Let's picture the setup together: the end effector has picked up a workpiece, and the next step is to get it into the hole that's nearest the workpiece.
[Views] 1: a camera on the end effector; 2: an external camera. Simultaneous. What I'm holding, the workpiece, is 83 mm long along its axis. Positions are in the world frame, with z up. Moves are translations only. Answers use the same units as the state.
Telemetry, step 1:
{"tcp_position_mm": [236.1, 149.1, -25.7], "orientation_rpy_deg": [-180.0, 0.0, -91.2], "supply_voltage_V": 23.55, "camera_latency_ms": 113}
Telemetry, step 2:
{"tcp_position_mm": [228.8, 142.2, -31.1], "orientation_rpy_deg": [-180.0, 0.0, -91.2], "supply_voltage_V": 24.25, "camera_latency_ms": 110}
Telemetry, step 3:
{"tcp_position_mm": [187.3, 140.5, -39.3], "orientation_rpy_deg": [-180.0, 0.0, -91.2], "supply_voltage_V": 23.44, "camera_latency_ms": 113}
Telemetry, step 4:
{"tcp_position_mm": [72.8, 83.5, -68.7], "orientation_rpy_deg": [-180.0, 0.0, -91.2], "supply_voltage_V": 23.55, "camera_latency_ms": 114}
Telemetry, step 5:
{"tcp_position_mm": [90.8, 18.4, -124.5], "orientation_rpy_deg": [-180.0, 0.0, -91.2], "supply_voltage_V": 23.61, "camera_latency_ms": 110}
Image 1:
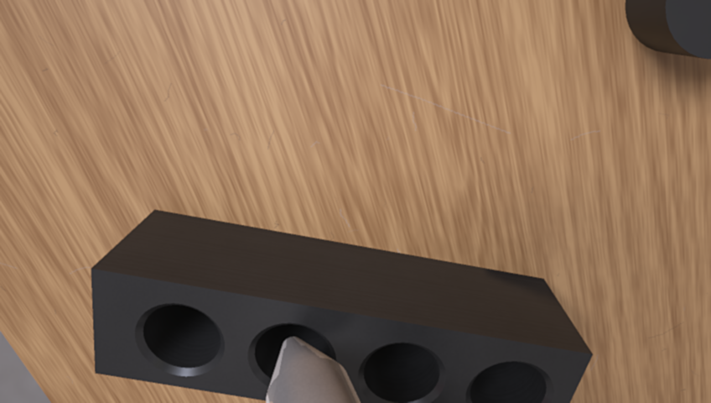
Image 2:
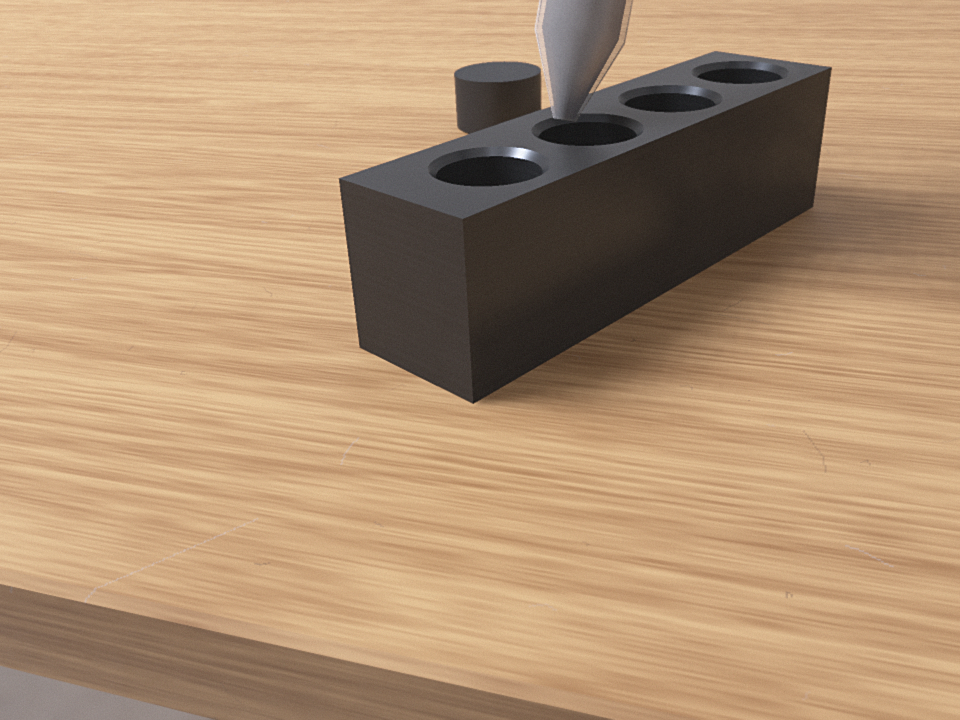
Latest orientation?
[-180.0, 0.0, -91.2]
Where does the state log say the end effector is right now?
[90.8, 18.4, -124.5]
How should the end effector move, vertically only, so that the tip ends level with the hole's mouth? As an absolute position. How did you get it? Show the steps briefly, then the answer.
Now at [90.8, 18.4, -124.5]
Move by [0.0, 0.0, -1.3]
x: 90.8 + 0.0 = 90.8
y: 18.4 + 0.0 = 18.4
z: -124.5 - 1.3 = -125.8
Answer: [90.8, 18.4, -125.8]
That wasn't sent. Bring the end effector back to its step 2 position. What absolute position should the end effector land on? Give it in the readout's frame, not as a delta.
[228.8, 142.2, -31.1]
